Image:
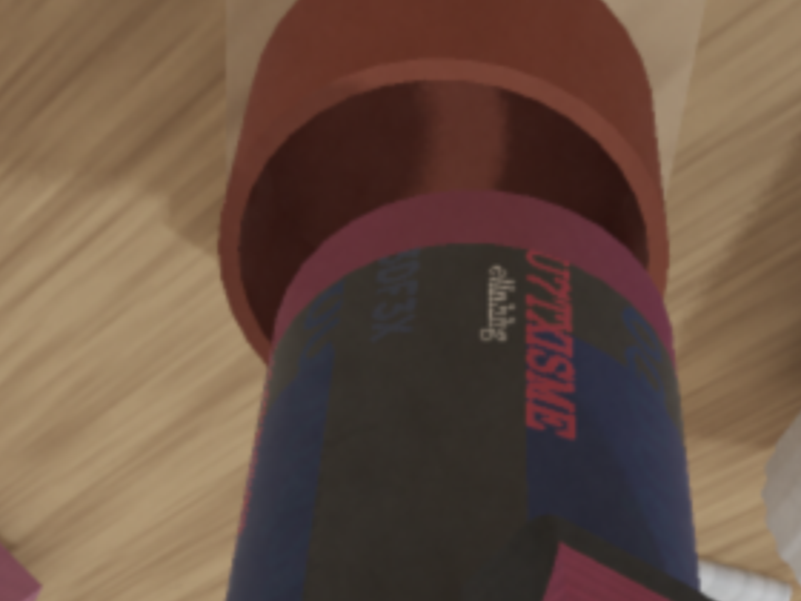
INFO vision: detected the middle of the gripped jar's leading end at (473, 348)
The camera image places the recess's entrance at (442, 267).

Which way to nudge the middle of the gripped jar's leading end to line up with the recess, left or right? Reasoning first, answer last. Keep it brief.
Leading end at (473, 348), recess at (442, 267)
Gap along the axis ≈ 9.0 mm
Pushed straight in, it lands at (476, 275)
Its miss has a component of 33.5 px right
Scale that way ≈ 13.49 px/mm
Offset = 33.5 / 13.49 = 2.5 mm
Answer: Left
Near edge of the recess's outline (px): (450, 79)
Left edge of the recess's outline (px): (238, 258)
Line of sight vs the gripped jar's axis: 36°
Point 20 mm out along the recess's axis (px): (432, 439)
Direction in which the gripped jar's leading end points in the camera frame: [0.04, -0.68, 0.73]
